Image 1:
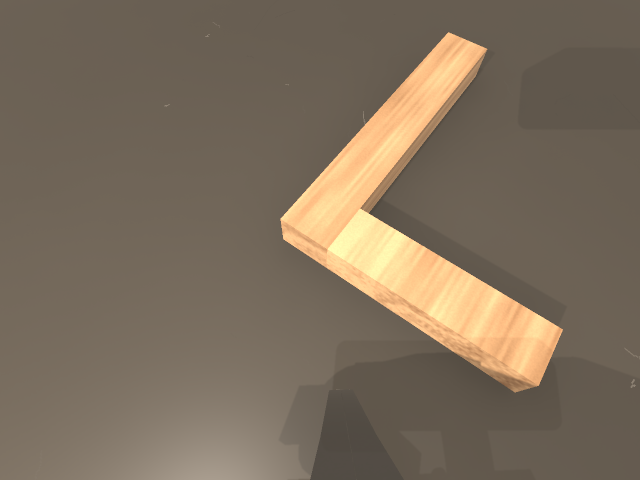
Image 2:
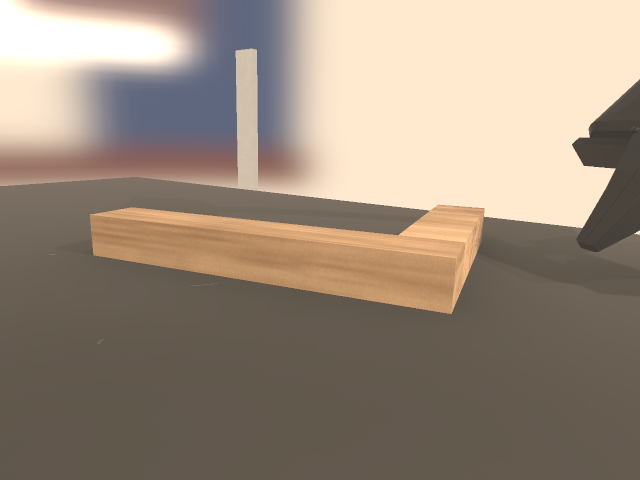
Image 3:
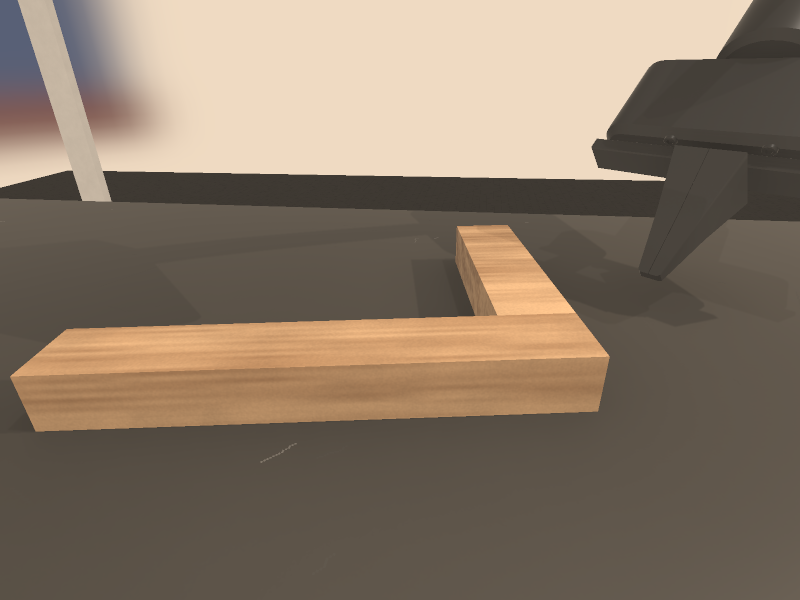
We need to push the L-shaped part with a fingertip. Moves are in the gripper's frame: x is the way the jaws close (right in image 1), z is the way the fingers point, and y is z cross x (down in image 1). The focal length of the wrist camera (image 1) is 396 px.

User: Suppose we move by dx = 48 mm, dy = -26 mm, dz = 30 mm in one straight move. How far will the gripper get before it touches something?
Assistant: About 40 mm

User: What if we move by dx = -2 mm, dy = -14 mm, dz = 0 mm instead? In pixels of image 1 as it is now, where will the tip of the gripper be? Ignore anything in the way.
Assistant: [336, 360]

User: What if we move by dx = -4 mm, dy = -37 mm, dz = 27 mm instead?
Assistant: [324, 264]

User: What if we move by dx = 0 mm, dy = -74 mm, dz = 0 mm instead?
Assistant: [341, 186]
